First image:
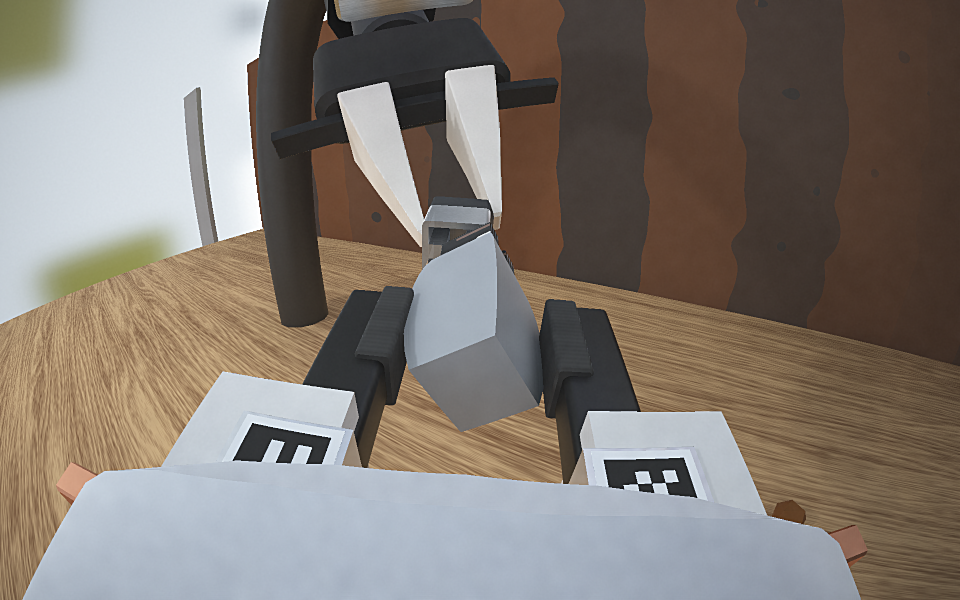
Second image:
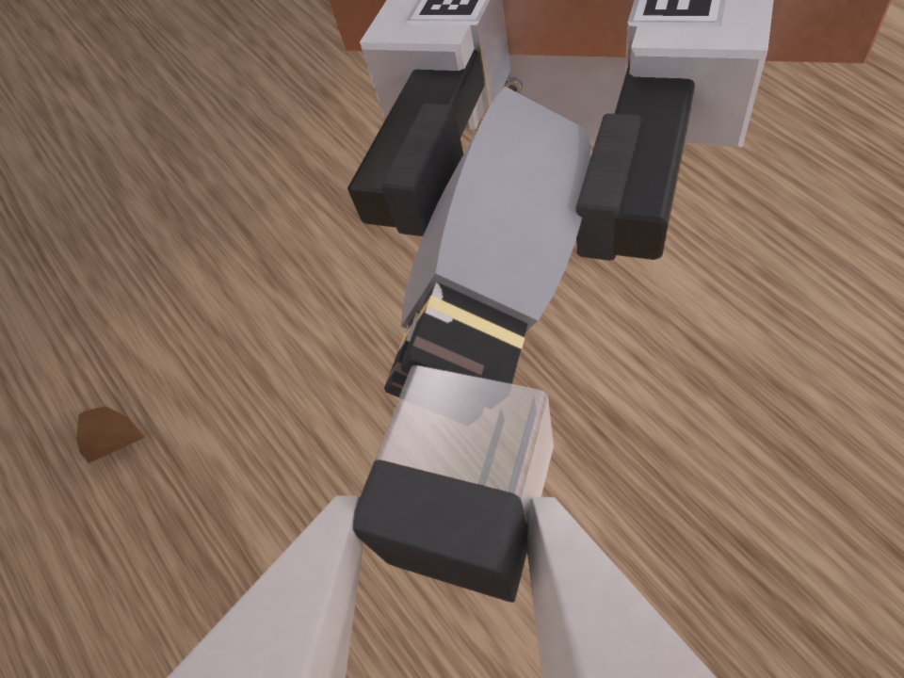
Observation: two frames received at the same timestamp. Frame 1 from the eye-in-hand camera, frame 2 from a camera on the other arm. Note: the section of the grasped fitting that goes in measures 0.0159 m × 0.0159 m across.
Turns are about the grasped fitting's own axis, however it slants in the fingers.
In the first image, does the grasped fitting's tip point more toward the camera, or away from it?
away

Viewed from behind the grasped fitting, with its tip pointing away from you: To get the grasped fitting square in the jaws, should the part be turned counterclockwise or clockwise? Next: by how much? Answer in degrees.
clockwise, 31°
